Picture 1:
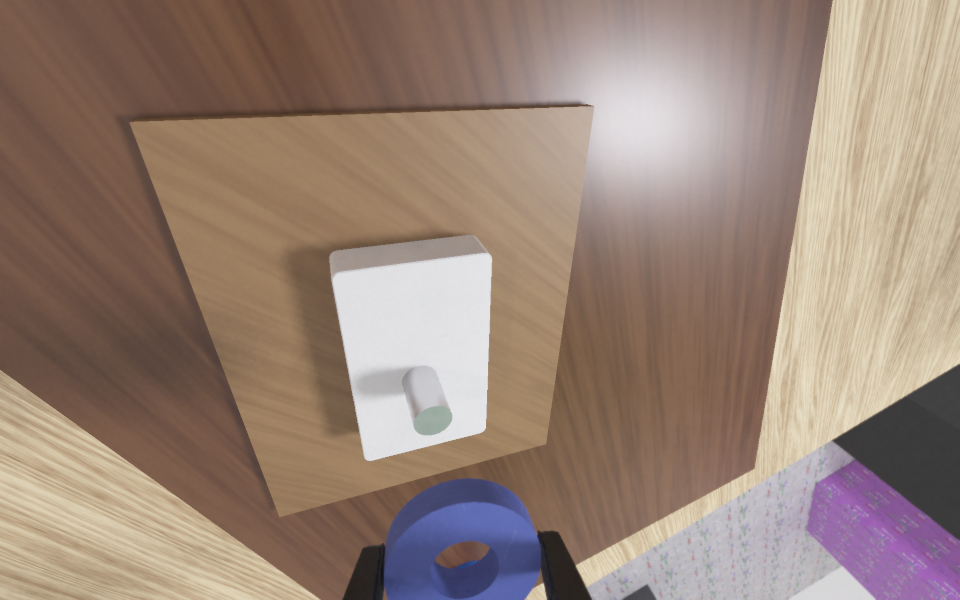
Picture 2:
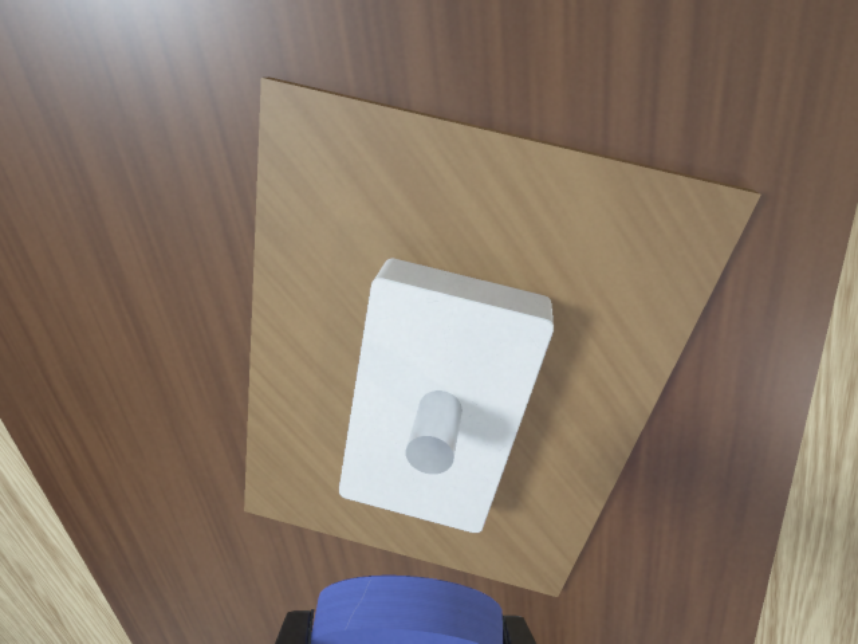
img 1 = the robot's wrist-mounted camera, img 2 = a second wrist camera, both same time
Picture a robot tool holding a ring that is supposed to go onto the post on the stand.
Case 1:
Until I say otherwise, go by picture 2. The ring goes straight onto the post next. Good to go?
Not yet. Swing the ring's tail end 8° left and 18° closer to the camera, pivoting on its leading end. Shift the ring 3.5 mm left and 2.1 mm closer to the camera. Then push it straight on.
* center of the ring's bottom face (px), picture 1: (460, 541)
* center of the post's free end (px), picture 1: (433, 421)
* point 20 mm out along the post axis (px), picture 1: (447, 463)
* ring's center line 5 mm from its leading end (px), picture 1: (462, 555)
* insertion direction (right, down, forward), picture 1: [-0.32, -0.50, 0.80]
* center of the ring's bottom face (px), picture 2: (410, 607)
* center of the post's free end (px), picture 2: (429, 455)
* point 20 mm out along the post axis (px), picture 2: (418, 504)
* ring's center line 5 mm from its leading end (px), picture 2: (408, 631)
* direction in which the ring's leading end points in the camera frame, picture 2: [0.06, -0.72, 0.69]
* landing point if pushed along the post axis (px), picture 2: (439, 463)
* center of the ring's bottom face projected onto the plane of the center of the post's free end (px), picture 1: (423, 419)
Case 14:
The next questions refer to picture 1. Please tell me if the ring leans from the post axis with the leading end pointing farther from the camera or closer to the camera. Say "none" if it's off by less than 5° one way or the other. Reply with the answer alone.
farther
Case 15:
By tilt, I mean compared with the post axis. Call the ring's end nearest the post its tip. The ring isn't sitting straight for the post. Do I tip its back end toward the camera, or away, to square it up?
Away
